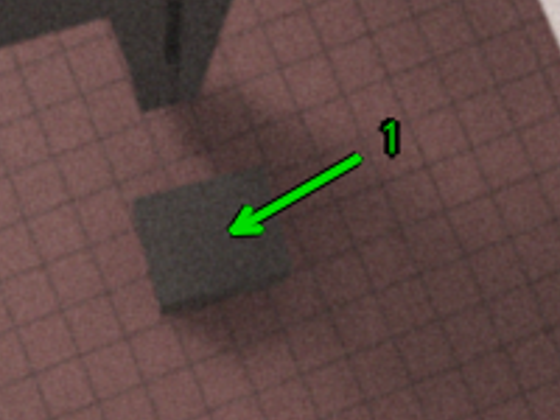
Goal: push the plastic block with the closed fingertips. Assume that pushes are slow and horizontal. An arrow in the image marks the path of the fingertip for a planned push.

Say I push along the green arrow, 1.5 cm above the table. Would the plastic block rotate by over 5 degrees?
No
